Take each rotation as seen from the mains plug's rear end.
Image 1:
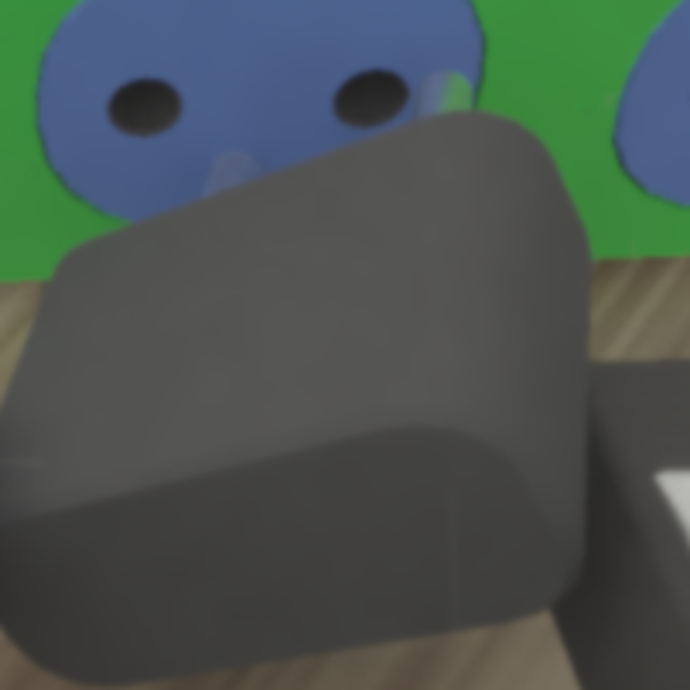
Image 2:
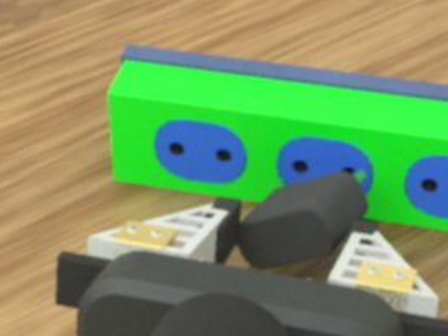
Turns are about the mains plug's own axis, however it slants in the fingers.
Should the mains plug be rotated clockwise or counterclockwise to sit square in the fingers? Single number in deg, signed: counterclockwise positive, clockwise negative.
-31
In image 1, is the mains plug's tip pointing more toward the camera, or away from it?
Away
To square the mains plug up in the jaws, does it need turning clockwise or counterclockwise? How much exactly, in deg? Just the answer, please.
Clockwise, 31°
